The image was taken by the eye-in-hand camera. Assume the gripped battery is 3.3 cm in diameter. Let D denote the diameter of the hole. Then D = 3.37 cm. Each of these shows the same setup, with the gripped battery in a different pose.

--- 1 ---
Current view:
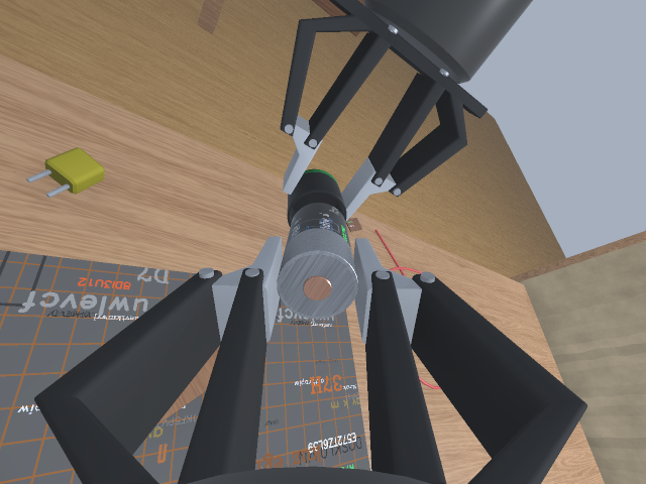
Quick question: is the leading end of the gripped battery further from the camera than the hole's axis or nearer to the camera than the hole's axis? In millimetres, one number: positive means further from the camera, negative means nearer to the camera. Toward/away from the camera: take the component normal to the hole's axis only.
2
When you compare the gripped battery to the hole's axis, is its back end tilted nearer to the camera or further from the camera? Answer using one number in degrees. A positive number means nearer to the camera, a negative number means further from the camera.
10.1
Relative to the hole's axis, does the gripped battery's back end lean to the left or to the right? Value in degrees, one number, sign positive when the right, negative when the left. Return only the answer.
-3.7
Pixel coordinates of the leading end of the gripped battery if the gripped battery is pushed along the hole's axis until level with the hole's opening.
(317, 220)

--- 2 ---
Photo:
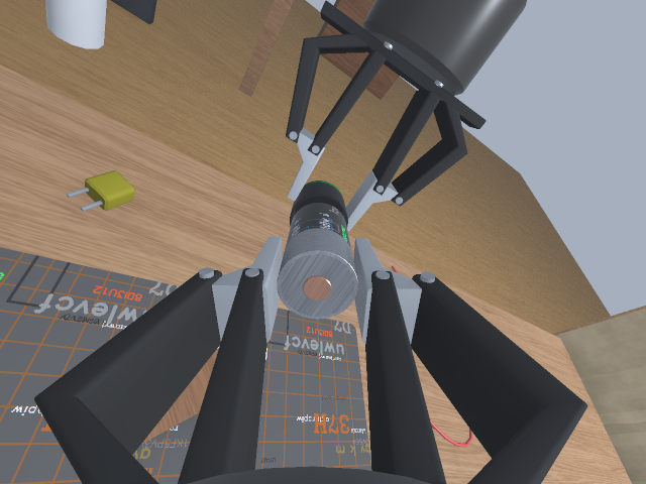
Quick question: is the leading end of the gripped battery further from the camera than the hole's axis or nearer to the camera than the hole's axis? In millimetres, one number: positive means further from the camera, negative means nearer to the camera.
0
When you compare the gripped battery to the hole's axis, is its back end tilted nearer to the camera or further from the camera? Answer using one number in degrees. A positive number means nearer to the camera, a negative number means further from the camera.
0.1
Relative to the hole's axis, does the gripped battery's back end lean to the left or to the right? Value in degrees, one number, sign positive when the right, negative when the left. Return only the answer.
0.0
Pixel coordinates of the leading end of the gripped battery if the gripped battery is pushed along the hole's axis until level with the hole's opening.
(318, 222)
